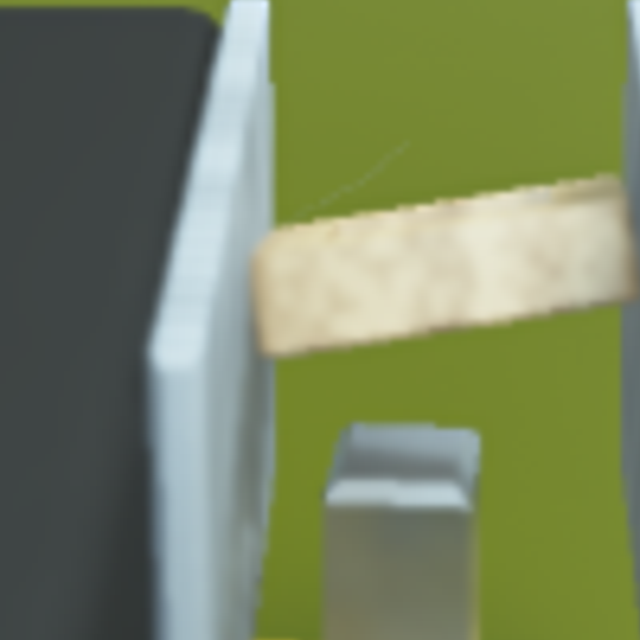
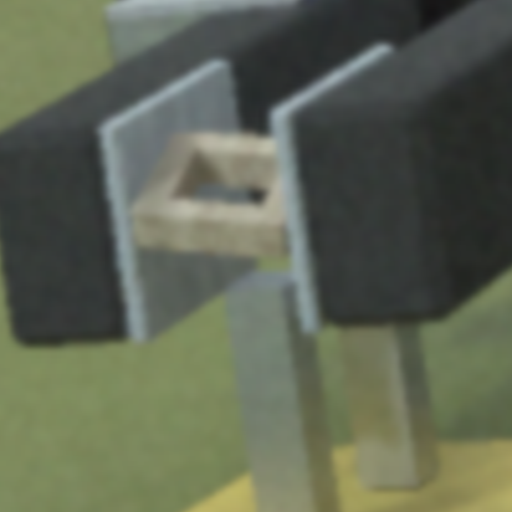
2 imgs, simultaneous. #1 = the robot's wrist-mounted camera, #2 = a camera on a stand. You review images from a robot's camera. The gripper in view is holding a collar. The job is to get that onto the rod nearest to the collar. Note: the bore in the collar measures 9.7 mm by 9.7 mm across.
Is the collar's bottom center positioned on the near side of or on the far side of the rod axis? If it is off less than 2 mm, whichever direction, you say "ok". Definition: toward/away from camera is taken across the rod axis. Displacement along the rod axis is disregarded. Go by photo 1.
ok
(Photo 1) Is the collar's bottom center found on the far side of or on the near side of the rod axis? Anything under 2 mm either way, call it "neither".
neither
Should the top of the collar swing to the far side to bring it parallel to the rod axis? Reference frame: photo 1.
no
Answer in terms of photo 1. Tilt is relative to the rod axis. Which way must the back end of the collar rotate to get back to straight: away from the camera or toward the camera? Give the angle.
Toward the camera, 20°
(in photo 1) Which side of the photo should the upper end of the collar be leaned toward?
The right.
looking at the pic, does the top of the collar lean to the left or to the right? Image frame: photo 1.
left
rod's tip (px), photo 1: (403, 453)
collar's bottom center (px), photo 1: (456, 310)
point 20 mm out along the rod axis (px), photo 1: (401, 24)
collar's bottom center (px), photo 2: (232, 212)
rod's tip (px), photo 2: (263, 276)
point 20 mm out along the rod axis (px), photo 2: (235, 85)
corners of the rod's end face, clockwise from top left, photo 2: (231, 283), (251, 272), (296, 269), (276, 281)
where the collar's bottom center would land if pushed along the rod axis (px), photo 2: (242, 277)
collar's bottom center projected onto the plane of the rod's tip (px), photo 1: (456, 455)
